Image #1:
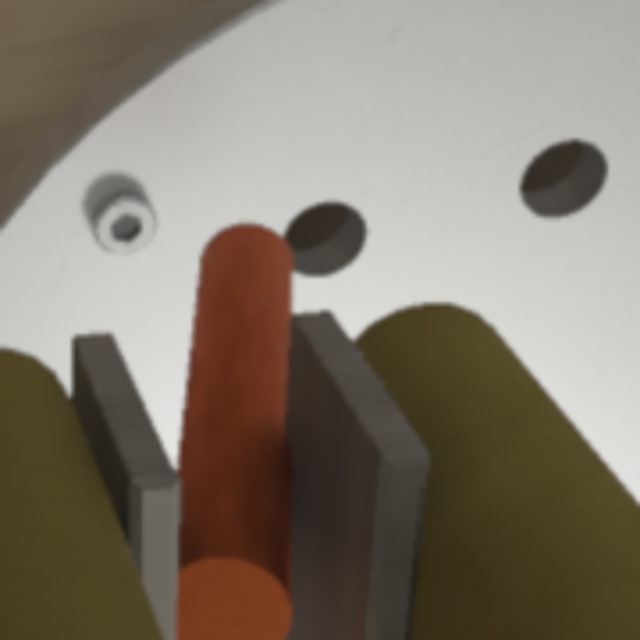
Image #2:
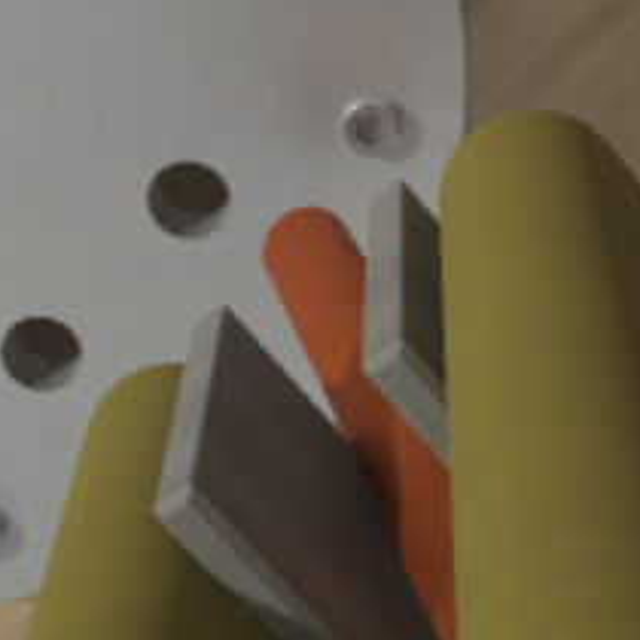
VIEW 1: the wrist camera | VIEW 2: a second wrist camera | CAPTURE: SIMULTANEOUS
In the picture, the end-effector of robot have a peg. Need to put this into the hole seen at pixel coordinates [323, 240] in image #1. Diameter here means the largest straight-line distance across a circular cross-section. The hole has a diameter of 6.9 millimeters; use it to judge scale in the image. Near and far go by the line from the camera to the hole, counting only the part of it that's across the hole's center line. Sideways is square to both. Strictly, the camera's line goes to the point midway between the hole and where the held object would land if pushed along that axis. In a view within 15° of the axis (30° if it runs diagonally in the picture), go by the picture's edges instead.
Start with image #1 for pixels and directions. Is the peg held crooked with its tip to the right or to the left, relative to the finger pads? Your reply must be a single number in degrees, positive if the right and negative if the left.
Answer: +17

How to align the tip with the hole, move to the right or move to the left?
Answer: Right

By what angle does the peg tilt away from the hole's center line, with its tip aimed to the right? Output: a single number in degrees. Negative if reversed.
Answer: +11

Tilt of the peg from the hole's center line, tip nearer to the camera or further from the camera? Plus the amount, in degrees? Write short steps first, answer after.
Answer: Tip at (246, 265)
30 mm back along its center line: (233, 465)
If it were straight, that would be at (381, 513)
The difference has a component of 95.0 px nearer to the camera
At about 13.18 px/mm, that's 95.0 / 13.18 = 7.2 mm
Its back end leans asin(7.2 / 30) = 14° that way, so its tip points further from the camera
Final answer: 14° further

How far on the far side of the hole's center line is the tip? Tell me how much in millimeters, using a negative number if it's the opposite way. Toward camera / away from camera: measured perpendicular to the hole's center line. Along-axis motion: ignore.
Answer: -9.2

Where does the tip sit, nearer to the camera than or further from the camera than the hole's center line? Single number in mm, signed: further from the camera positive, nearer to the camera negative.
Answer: -9.2
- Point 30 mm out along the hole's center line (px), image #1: (460, 458)
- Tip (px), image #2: (306, 249)
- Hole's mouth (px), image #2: (188, 200)
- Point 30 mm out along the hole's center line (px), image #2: (111, 406)
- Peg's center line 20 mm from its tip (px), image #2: (372, 368)
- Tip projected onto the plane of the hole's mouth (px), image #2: (320, 183)
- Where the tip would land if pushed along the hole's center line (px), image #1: (206, 192)
